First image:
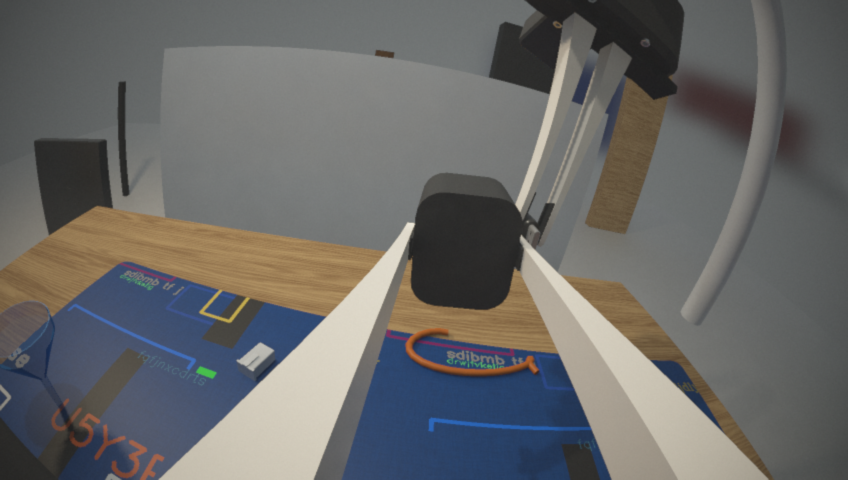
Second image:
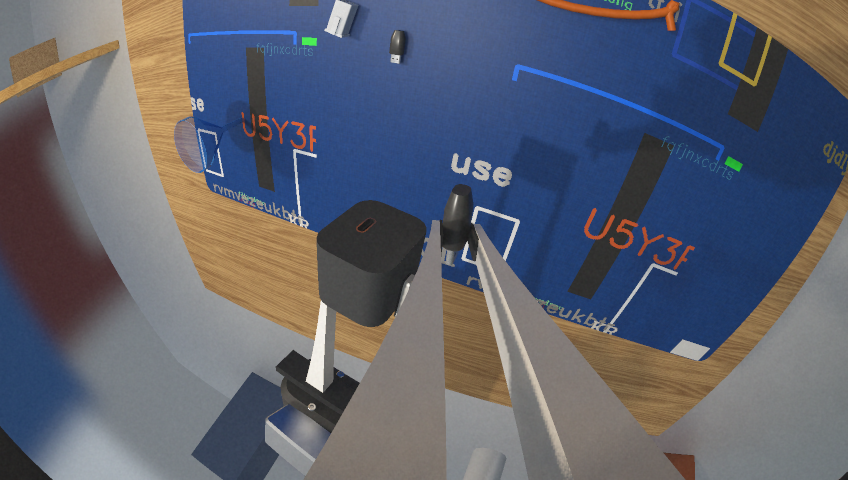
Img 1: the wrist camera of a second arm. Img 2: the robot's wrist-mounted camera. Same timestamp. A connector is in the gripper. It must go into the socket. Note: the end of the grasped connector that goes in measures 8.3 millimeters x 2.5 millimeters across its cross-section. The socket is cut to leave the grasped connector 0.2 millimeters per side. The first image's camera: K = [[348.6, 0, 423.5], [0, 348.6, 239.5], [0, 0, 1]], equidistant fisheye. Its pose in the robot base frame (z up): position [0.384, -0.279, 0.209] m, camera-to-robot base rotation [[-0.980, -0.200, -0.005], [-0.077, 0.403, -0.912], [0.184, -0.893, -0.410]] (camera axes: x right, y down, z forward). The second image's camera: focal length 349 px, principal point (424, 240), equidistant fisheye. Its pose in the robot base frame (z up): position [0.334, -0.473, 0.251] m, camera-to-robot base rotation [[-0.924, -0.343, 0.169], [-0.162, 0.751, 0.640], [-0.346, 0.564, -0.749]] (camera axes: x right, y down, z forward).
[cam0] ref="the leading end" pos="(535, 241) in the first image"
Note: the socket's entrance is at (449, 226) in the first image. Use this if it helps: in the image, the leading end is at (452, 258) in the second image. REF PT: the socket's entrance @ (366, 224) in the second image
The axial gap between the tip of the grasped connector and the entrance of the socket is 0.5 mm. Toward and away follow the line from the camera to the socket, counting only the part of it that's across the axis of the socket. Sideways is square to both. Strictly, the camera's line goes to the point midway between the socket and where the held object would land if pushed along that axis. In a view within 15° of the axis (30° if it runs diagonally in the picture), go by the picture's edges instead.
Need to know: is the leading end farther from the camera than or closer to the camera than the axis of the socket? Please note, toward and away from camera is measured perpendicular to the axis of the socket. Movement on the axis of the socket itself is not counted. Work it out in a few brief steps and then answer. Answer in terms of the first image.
The first image: leading end at (535, 241), socket at (449, 226)
The second image: leading end at (452, 258), socket at (366, 224)
Let g be the gap along the axis, d the offset away from the first image's camera, and s the offset to the right in the first image
s ≈ 28.4 mm
In the first image it looks -5.1 mm out along the axis: 0.34 g - 0.89 d + 0.31 s = -5.1
In the second image it looks -8.5 mm out along the axis: 0.8 g + 0.34 d - 0.5 s = -8.5
Solving: g = 0.4 mm, d = 15.8 mm
So: Farther
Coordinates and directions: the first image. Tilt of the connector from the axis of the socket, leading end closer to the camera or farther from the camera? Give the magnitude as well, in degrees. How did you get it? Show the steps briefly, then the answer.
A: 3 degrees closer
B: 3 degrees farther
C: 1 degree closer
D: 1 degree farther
Leading end at (535, 241)
10 mm back along its center line: (527, 231)
If it were straight, that would be at (529, 231)
The difference has a component of 1.4 px closer to the camera
At about 2.3 px/mm, that's 1.4 / 2.3 = 0.6 mm
Its back end leans asin(0.6 / 10) = 3° that way, so its leading end points farther from the camera
So: B
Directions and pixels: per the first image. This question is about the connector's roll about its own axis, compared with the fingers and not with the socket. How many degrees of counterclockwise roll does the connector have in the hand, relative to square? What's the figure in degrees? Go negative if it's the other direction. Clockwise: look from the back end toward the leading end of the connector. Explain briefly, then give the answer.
Across its leading end, its midline runs from (532, 251) to (538, 231)
Square in the fingers, that would run from (529, 250) to (541, 232)
So it's rolled about 18° clockwise
So: -18
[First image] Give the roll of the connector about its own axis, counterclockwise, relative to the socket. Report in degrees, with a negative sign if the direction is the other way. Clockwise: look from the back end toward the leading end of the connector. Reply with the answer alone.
5
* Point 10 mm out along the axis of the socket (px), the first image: (449, 218)
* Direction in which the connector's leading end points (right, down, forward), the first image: [0.04, 0.40, -0.92]
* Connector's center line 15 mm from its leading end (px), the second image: (457, 220)
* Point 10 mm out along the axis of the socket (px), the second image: (368, 201)
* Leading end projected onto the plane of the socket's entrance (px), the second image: (451, 259)
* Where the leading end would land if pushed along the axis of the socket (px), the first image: (535, 242)
